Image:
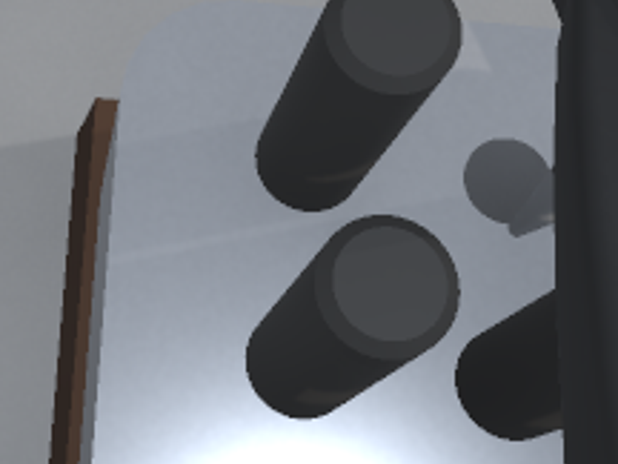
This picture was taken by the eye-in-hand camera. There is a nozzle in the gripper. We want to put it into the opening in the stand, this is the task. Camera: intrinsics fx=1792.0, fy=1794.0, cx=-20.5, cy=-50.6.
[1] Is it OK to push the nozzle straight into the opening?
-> Not yet. Shift the nozzle 4.5 mm up in the image. Then push it straight in.
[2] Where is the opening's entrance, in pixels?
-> (507, 181)
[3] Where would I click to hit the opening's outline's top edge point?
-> (503, 138)
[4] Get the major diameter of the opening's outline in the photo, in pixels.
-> 92
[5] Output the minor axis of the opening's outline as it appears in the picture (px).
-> 82
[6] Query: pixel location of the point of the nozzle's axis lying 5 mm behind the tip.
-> (532, 217)
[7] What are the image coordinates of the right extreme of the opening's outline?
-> (552, 180)
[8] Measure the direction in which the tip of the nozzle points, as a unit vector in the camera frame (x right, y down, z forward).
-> [0.02, 0.35, 0.94]
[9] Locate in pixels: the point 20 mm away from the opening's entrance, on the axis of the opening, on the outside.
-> (575, 121)
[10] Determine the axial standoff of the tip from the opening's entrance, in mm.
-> 1.6
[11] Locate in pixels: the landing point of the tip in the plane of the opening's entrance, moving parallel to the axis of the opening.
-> (511, 233)
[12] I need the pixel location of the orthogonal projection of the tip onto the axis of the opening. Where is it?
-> (512, 176)
